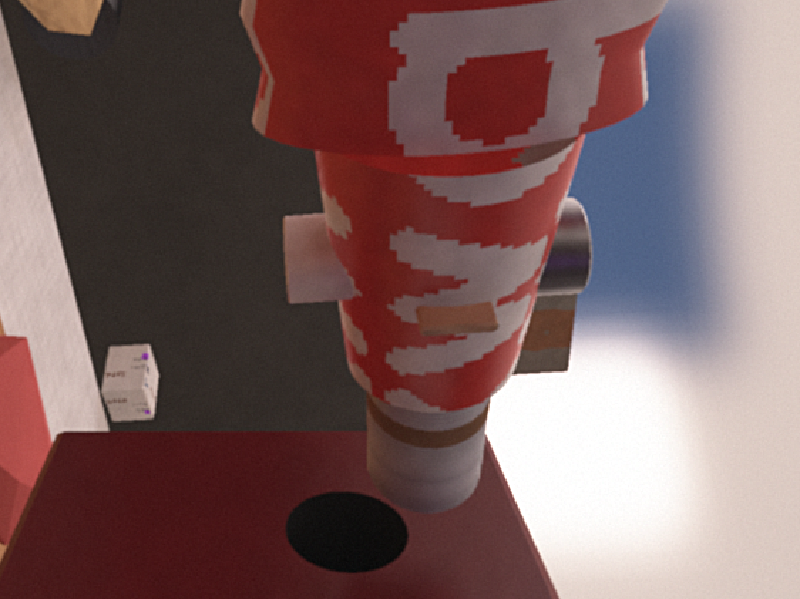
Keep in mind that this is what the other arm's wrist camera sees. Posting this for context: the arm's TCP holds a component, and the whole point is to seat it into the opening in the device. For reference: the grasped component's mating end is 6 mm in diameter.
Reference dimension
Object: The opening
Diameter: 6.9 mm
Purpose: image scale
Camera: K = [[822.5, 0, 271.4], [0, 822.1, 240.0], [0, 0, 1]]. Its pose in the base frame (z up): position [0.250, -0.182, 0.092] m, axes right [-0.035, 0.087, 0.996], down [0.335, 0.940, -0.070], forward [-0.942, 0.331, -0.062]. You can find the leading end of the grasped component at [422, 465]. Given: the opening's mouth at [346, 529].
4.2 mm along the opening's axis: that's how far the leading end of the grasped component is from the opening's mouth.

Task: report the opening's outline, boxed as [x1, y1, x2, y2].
[285, 491, 408, 572]
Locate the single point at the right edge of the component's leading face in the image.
[479, 470]
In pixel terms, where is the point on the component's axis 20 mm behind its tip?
[442, 166]
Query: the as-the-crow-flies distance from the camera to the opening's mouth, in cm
4.9 cm
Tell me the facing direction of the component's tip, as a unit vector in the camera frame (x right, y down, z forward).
[0.08, 0.75, 0.65]
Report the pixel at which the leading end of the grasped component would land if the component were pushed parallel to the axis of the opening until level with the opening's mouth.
[418, 529]
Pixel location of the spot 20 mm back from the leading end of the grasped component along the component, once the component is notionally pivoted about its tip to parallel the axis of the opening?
[449, 97]
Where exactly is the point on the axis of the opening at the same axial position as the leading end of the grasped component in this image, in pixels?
[348, 466]
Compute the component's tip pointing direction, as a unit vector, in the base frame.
[-0.37, 0.93, -0.01]
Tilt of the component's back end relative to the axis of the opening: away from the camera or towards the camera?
towards
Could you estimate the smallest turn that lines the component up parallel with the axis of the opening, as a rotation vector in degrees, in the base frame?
[-4, -2, -21]
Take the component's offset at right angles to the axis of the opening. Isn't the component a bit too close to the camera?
No
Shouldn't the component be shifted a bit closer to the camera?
Yes
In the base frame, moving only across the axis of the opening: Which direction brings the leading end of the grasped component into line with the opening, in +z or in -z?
-z
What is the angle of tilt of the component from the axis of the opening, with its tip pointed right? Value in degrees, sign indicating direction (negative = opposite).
1
